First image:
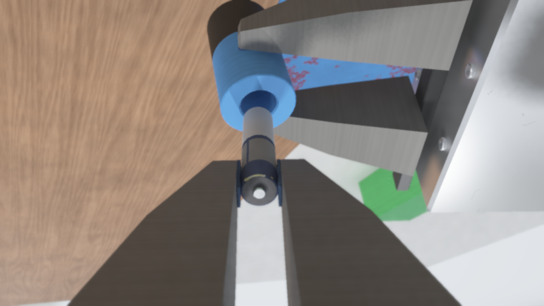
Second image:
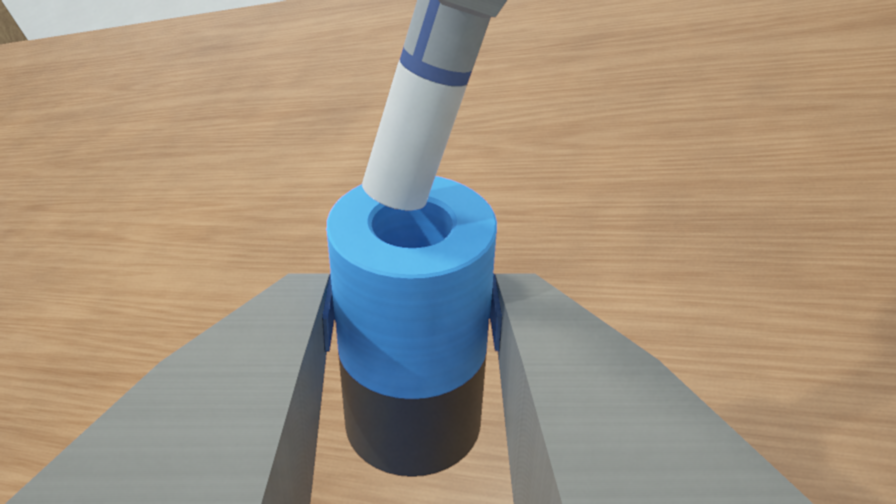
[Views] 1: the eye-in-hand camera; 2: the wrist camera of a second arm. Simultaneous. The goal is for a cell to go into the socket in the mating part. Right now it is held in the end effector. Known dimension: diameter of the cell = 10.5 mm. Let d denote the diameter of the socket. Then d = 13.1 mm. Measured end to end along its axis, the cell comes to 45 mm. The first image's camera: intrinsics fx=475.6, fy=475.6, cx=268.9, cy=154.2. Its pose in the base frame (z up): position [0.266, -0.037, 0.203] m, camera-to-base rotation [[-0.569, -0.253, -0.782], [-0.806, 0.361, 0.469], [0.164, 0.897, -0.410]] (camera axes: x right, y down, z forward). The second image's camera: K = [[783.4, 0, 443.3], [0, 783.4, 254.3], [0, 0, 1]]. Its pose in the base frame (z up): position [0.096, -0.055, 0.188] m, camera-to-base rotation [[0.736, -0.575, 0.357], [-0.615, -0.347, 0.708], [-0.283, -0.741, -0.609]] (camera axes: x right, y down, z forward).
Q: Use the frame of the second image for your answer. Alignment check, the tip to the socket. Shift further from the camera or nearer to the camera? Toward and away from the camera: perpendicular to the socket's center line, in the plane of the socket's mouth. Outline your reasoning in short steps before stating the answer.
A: The second image: tip at (393, 194), socket at (412, 220)
The first image: tip at (257, 119), socket at (258, 105)
Let g be the gap along the axis, d the offset away from the second image's camera, and s the offset to the right in the second image
s ≈ -2.9 mm
In the second image it looks 4.1 mm out along the axis: 0.8 g + 0.6 d + 0.01 s = 4.1
In the first image it looks -1.6 mm across the axis (right is positive): -0.99 d + 0.15 s = -1.6
Solving: g = 4.3 mm, d = 1.2 mm
Answer: nearer

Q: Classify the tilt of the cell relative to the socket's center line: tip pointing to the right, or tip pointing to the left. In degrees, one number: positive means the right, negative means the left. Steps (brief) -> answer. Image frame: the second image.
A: Tip at (393, 194)
20 mm back along its center line: (432, 76)
If it were straight, that would be at (391, 78)
The difference has a component of 41.3 px to the right
At about 6.98 px/mm, that's 41.3 / 6.98 = 5.9 mm
Its rear end leans asin(5.9 / 20) = 17° that way, so its tip points to the left
Answer: -17

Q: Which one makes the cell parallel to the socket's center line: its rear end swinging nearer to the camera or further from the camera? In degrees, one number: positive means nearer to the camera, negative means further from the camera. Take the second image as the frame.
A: 8

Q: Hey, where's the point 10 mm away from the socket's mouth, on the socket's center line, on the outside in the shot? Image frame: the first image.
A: (263, 124)

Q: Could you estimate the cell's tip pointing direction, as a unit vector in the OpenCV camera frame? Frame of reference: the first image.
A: [-0.03, -0.51, 0.86]

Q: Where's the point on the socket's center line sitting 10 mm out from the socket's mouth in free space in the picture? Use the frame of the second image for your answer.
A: (412, 167)

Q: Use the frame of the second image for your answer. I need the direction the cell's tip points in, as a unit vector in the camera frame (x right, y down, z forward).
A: [-0.31, 0.82, 0.48]

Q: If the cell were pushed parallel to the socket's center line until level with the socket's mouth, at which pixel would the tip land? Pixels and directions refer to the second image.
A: (394, 216)

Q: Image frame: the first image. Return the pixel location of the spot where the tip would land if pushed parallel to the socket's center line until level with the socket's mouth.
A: (255, 112)
